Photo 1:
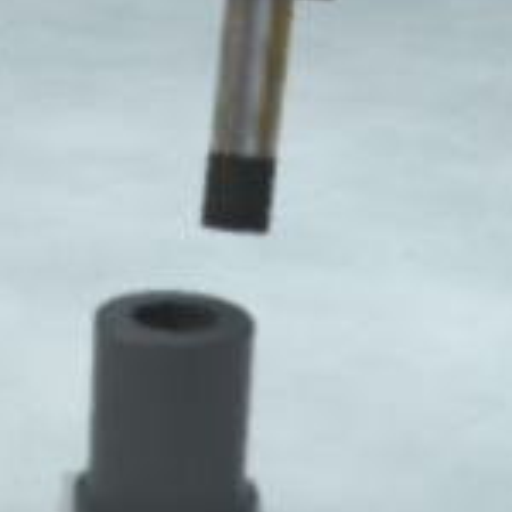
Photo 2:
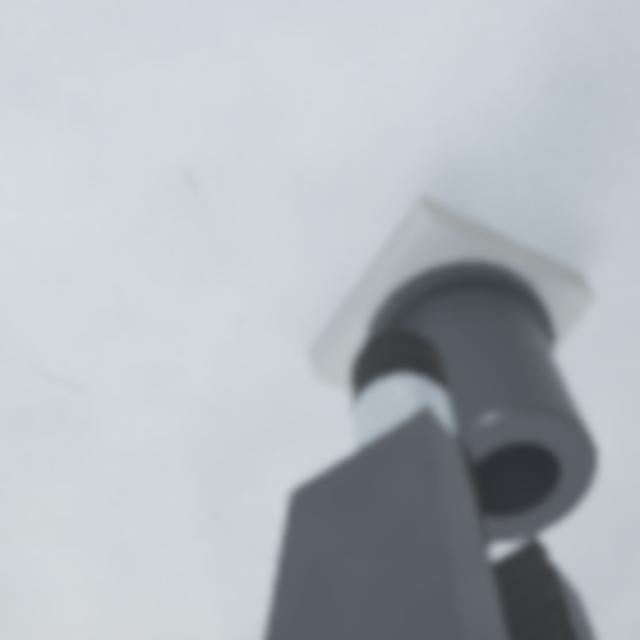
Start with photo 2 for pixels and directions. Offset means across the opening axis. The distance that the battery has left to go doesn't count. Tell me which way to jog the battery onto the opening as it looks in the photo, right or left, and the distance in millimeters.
Right, 8.2 millimeters
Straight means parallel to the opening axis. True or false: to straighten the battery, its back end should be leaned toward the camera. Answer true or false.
false
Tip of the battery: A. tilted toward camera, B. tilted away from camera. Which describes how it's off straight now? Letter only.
B
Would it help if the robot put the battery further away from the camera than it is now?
Yes
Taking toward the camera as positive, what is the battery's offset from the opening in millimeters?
26.6 mm
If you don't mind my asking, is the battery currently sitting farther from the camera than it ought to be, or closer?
closer
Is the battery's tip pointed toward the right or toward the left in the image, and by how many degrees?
Toward the right, 4.9°
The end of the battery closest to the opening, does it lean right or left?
It leans right.
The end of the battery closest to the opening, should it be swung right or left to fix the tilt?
It should be swung left.
